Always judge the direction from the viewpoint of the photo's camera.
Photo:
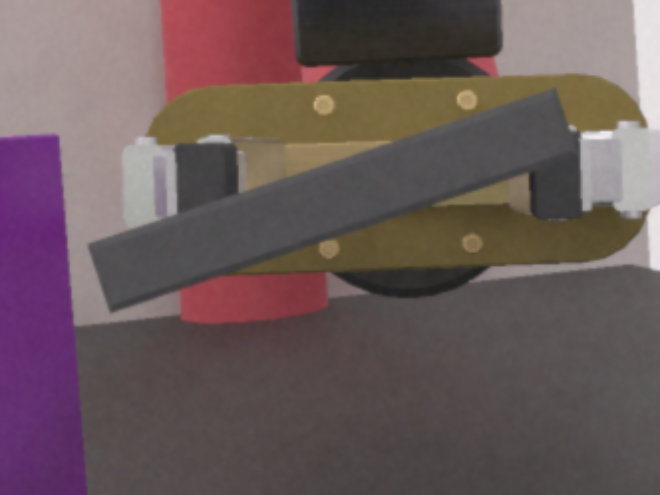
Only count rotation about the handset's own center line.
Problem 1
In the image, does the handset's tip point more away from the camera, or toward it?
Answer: toward

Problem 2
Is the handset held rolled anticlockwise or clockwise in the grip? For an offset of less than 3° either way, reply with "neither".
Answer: anticlockwise
